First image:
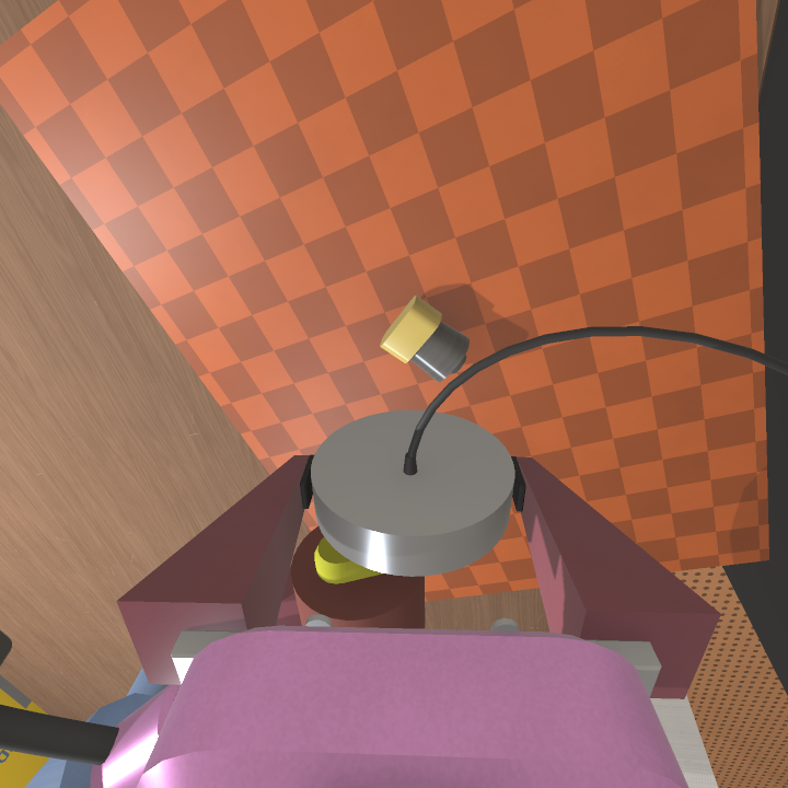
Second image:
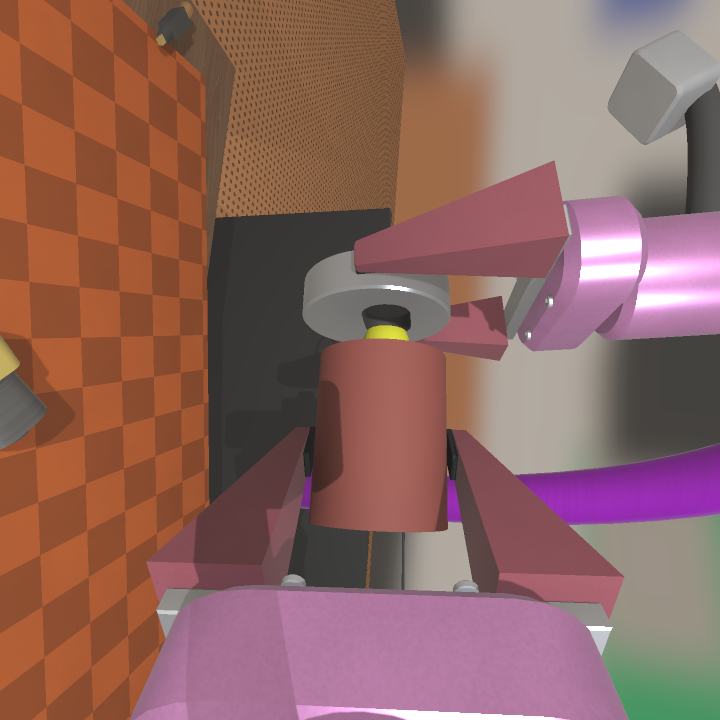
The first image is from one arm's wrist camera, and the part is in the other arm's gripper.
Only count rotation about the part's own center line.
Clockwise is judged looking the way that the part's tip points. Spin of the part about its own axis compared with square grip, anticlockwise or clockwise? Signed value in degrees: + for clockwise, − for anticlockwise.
+11
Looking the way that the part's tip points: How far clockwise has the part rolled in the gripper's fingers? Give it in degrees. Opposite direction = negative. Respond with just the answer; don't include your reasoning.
+11
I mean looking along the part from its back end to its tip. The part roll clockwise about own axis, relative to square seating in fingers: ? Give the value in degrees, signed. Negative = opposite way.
+11
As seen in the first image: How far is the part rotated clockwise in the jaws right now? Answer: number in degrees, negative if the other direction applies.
-11
